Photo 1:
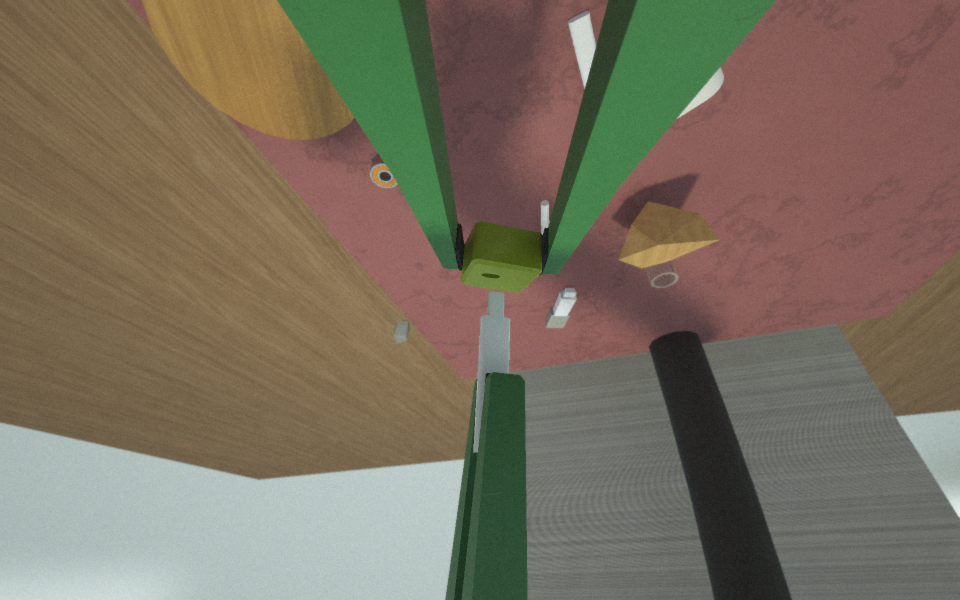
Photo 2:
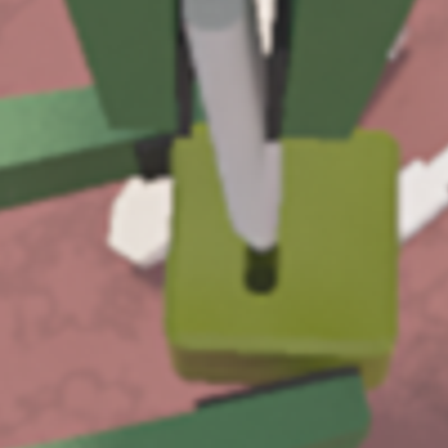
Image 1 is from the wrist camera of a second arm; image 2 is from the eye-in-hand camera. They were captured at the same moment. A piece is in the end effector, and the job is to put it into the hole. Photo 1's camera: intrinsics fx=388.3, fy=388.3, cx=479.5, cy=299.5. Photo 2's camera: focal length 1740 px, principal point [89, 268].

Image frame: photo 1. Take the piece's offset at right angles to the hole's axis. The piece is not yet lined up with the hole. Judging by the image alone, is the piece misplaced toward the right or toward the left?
Toward the right
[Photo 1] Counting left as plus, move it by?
2.5 mm
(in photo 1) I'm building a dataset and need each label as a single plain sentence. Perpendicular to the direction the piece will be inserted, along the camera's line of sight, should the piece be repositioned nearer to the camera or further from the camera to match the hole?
It should be repositioned nearer to the camera.
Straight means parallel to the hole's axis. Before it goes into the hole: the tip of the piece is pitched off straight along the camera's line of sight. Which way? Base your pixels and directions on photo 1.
Away from the lens
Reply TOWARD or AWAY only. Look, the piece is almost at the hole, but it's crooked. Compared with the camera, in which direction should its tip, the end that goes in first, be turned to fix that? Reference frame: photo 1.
TOWARD
